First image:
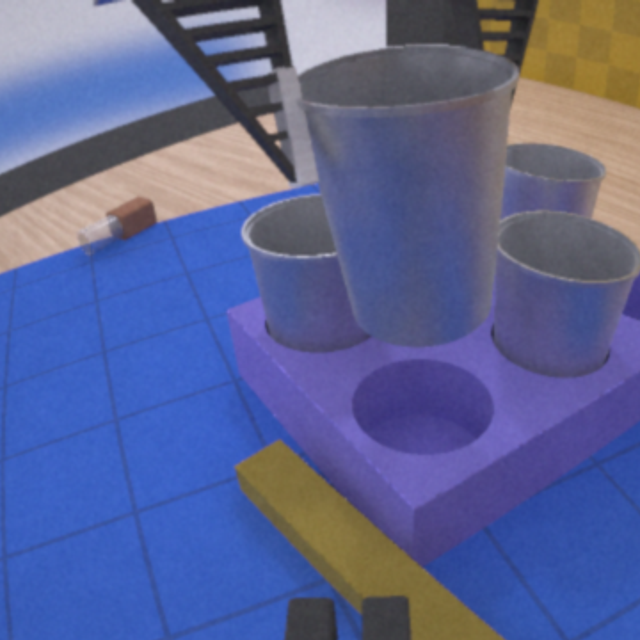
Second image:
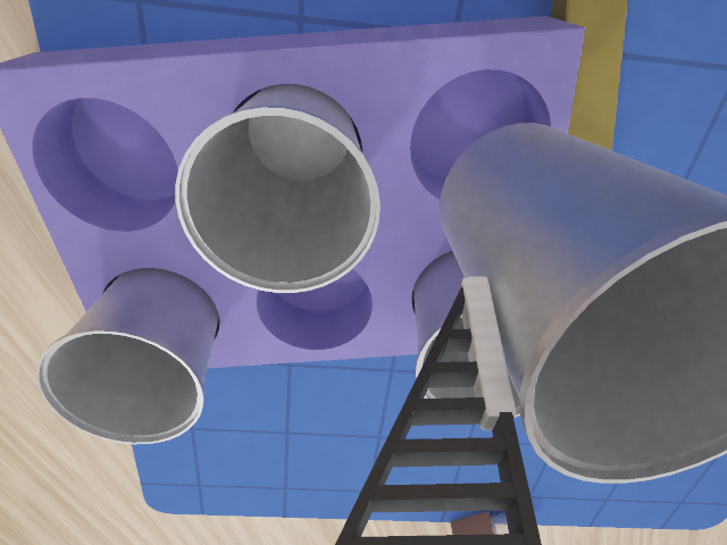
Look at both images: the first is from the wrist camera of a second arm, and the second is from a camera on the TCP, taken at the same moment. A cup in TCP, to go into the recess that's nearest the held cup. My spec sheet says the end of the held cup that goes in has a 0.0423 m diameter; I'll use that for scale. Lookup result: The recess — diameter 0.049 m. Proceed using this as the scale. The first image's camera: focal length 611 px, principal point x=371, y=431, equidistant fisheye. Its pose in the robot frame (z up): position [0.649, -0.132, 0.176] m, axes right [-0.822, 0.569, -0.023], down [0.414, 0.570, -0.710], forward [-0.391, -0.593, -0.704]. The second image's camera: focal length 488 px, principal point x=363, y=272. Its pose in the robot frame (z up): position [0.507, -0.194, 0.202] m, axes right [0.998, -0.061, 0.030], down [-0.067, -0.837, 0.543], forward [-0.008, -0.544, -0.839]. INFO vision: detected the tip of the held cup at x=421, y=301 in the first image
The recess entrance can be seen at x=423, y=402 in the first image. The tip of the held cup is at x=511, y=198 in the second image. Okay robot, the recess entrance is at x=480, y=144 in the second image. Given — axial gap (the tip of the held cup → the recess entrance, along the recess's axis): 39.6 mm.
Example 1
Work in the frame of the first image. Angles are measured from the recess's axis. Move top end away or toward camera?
away
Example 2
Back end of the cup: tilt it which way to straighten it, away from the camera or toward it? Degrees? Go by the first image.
Away from the camera, 5°
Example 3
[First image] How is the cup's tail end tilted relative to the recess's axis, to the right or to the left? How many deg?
Left, 5°
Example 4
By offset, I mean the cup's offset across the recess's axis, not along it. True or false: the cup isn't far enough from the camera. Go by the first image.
False
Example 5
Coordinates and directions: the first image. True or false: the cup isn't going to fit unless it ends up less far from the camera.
True
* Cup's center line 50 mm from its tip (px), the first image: x=409, y=149
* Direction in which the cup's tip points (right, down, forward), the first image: [0.11, 0.65, 0.75]
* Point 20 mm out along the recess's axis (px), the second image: x=494, y=164
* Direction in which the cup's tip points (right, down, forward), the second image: [-0.15, -0.52, 0.84]
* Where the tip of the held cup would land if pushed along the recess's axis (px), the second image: x=479, y=151
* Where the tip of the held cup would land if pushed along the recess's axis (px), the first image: x=418, y=398
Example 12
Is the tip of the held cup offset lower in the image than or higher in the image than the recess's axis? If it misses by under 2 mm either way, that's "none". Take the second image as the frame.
Lower
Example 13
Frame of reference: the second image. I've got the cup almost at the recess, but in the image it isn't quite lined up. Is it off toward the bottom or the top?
bottom
